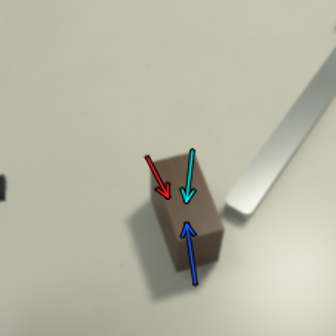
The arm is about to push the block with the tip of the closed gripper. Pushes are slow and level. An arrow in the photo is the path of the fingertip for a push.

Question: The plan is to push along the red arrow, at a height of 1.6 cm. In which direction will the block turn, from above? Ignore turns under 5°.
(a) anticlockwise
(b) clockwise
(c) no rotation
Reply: c
